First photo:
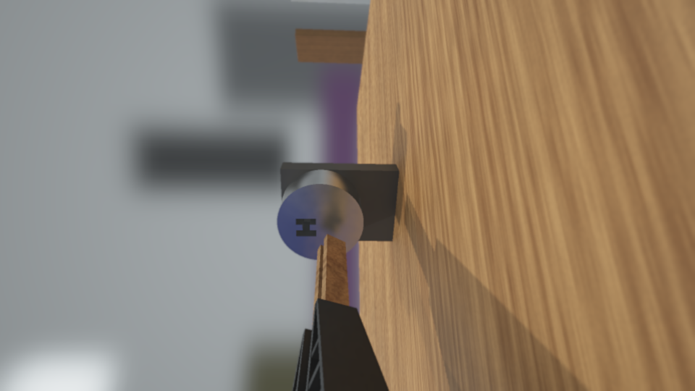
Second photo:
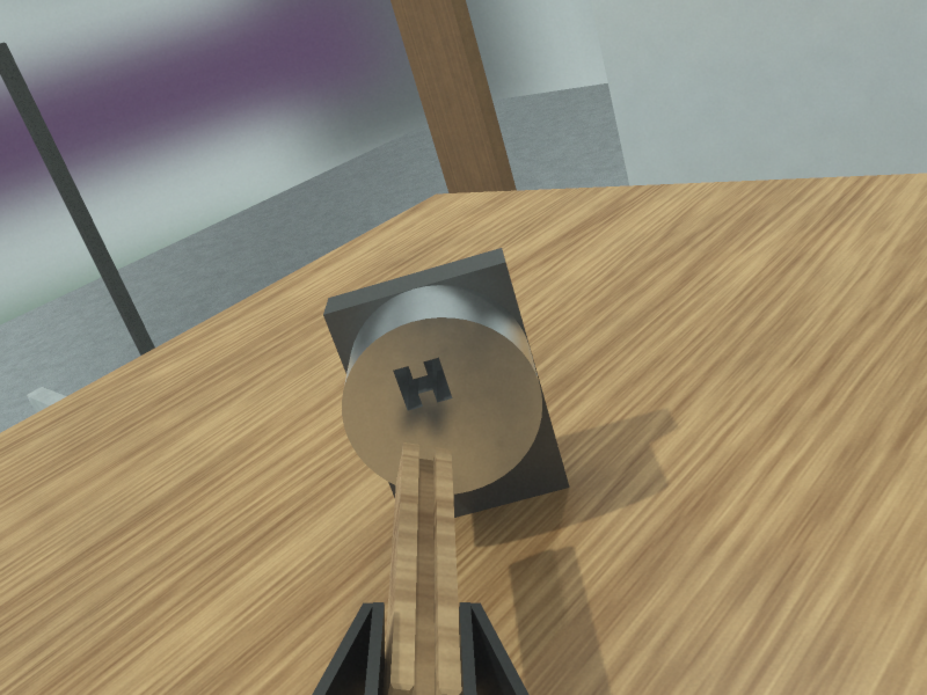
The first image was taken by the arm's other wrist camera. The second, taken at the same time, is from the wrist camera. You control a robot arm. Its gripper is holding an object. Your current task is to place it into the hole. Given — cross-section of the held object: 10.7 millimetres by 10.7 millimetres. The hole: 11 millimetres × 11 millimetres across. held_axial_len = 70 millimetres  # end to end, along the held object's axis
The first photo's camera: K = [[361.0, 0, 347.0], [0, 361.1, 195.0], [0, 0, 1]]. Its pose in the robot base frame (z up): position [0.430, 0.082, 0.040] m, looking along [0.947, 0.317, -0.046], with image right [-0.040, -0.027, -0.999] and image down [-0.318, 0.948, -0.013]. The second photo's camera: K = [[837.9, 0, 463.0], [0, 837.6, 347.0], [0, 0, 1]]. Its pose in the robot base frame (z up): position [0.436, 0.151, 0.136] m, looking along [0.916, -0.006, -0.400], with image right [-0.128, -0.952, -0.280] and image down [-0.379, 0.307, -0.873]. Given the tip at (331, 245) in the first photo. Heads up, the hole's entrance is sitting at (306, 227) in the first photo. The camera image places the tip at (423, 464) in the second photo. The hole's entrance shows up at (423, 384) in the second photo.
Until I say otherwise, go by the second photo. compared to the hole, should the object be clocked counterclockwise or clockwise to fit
counterclockwise
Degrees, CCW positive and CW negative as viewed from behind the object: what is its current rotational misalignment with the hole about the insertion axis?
-27°
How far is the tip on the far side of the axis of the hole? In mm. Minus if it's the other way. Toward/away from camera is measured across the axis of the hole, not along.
14.6
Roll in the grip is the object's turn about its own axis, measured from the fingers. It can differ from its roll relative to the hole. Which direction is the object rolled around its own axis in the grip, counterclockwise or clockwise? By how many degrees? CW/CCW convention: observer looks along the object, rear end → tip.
9 degrees clockwise
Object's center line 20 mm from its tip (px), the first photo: (331, 267)
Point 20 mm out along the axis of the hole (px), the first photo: (303, 247)
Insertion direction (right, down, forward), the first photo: [-0.04, -0.41, 0.91]
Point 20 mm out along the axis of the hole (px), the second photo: (422, 427)
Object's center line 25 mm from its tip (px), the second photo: (422, 532)
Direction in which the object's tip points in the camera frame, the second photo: [-0.04, -0.41, 0.91]
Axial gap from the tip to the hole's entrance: 11.3 mm
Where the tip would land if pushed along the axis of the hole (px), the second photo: (423, 439)
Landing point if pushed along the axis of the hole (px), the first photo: (331, 234)
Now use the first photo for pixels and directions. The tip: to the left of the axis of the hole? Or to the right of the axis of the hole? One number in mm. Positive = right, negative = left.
14.2
